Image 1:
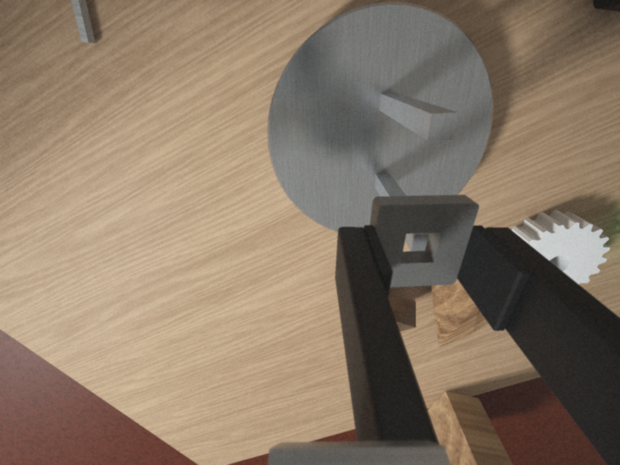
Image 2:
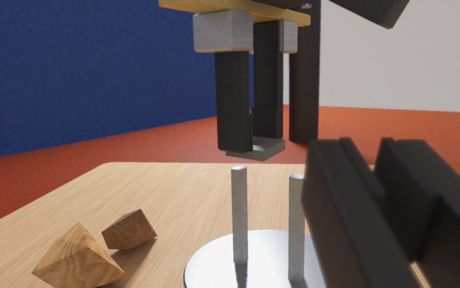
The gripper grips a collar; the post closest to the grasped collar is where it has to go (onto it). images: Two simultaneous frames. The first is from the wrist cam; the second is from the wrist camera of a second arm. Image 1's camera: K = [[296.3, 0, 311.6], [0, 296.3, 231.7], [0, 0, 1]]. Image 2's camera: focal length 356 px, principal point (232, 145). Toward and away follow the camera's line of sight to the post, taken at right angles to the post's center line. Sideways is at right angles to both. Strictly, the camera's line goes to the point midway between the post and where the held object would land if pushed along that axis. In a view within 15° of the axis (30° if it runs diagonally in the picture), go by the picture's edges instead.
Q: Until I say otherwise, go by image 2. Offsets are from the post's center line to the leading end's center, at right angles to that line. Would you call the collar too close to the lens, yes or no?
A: No
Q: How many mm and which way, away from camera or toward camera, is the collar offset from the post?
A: 2.2 mm away from the camera.
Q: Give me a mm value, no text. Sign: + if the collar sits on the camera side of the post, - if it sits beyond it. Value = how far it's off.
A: -2.2
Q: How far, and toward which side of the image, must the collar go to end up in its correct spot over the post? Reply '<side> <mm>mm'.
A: left 9.3mm
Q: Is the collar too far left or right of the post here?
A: right
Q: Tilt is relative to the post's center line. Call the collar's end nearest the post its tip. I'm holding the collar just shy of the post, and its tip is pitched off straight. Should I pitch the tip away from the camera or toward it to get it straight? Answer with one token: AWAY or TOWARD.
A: TOWARD
